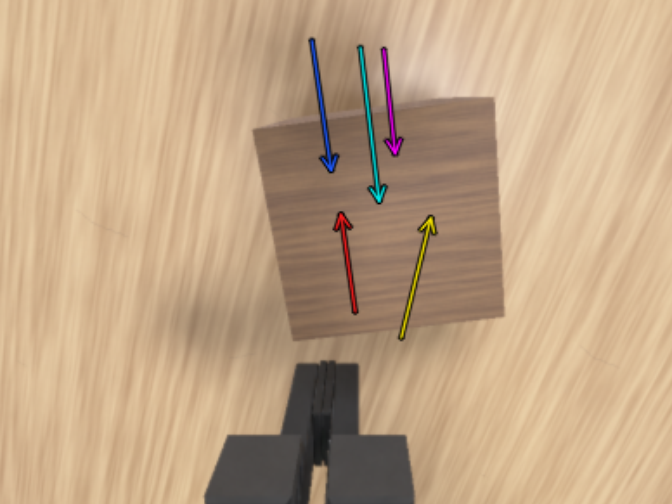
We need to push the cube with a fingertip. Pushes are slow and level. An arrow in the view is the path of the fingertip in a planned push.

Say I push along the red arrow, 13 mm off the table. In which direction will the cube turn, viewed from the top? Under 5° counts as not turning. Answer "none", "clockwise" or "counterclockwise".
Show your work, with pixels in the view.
The push goes from [355, 312] to [341, 214].
In the view, it goes mostly up.
The center of mass is at [379, 200]. Projected to the push's height, it's at [377, 190].
The push's line passes left of the center of mass.
Pushing up, left of the center of mass, turns it clockwise.
Answer: clockwise
